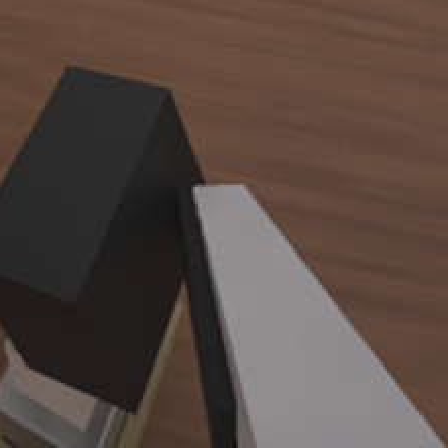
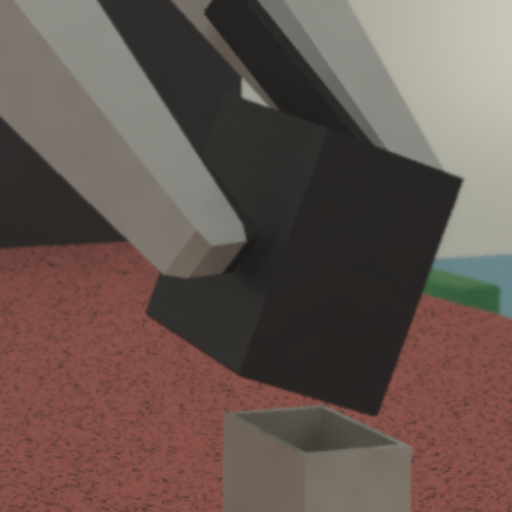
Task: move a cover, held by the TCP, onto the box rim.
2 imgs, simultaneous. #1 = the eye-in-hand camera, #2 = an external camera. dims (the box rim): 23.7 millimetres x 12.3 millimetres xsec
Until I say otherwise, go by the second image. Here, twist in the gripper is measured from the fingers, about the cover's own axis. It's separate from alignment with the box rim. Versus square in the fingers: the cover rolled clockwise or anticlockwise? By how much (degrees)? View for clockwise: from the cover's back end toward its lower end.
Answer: clockwise, 27.7°
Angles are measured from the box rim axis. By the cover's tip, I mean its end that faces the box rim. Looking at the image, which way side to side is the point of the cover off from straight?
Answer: Left
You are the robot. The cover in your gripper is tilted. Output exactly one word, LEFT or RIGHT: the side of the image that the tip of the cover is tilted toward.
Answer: LEFT
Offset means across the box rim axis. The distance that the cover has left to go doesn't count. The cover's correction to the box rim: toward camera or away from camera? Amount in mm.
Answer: Away from camera, 3 mm.
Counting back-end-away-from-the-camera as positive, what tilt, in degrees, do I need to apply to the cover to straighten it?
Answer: -4.2 degrees
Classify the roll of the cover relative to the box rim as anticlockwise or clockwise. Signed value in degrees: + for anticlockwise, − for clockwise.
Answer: 1.4
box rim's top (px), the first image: (80, 279)
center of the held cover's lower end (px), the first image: (125, 281)
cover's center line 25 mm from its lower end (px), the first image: (74, 176)
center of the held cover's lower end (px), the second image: (256, 364)
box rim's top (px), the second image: (314, 428)
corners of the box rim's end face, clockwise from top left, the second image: (223, 412), (323, 404), (411, 446), (305, 455)
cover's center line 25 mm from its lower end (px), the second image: (335, 147)
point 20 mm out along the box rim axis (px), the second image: (316, 248)
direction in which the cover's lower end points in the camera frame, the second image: [-0.34, 0.94, -0.03]
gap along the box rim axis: 8 mm
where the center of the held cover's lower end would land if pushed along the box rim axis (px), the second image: (255, 435)
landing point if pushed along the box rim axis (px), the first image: (125, 299)
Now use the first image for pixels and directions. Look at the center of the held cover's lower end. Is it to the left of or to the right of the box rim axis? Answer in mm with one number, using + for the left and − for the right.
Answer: -7
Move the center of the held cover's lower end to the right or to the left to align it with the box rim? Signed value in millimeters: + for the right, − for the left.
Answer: -7
